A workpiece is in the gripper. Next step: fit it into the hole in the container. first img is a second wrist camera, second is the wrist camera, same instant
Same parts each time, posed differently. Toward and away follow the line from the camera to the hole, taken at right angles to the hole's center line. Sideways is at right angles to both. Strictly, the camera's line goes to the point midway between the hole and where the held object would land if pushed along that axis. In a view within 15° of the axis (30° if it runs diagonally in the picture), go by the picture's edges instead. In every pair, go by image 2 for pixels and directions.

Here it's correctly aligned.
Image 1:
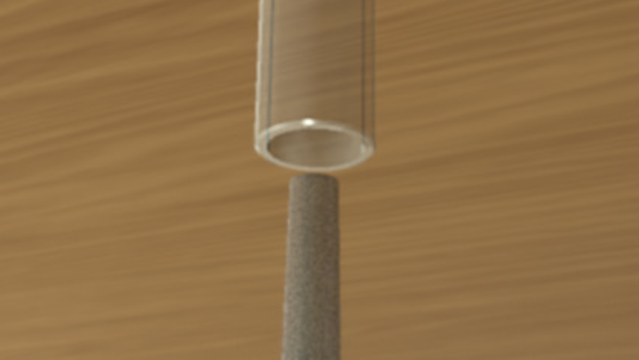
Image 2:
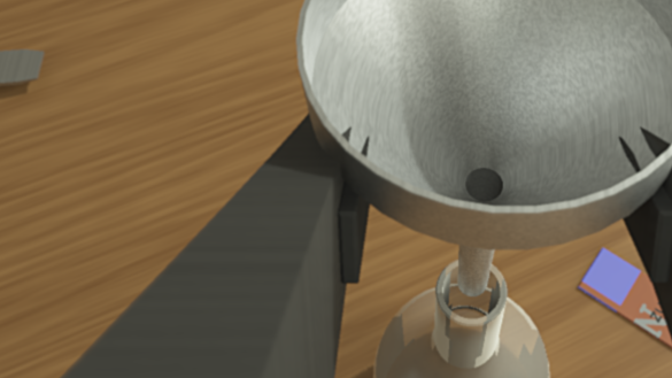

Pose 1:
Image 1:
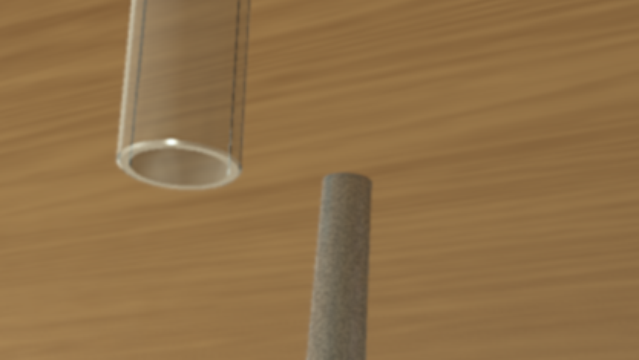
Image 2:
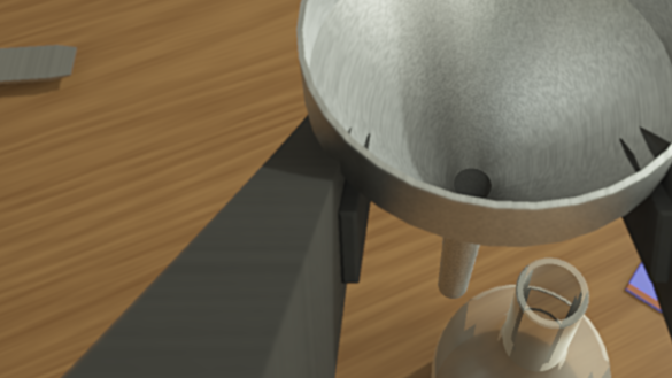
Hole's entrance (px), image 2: [552, 291]

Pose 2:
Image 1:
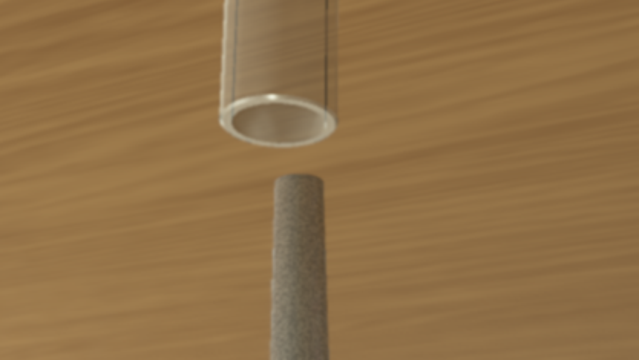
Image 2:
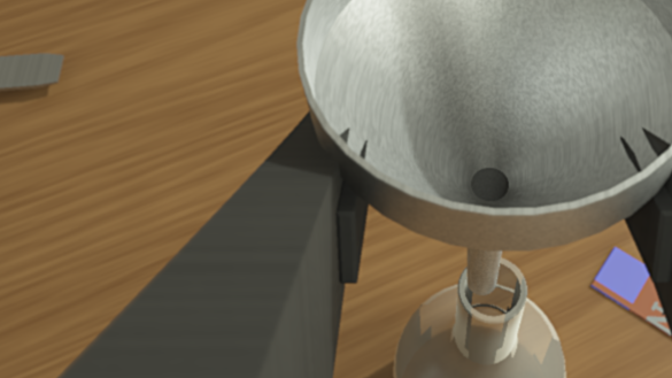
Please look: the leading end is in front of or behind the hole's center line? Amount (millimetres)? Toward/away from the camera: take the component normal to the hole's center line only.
3 mm in front
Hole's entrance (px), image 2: [492, 288]

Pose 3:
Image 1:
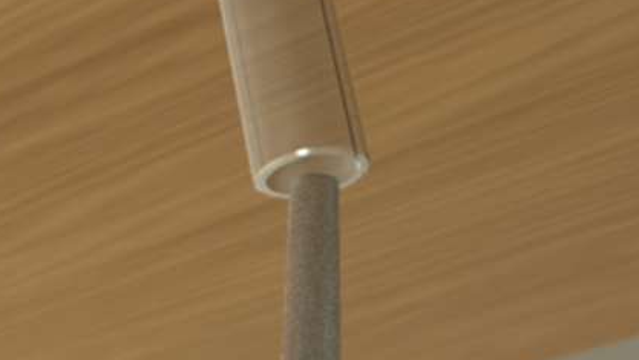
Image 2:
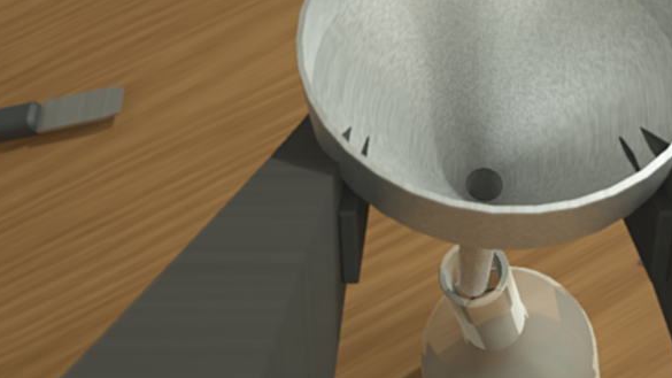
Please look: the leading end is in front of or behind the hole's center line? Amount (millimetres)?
3 mm in front
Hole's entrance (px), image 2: [473, 271]
